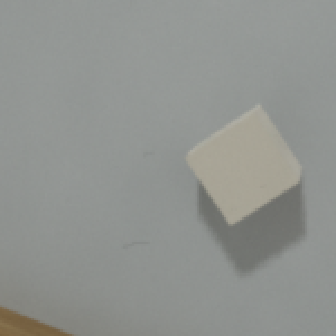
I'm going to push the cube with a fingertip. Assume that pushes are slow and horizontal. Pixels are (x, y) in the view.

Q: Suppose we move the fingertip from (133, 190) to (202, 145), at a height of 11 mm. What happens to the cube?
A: It slides, and turns clockwise by about 30° (seen from above).
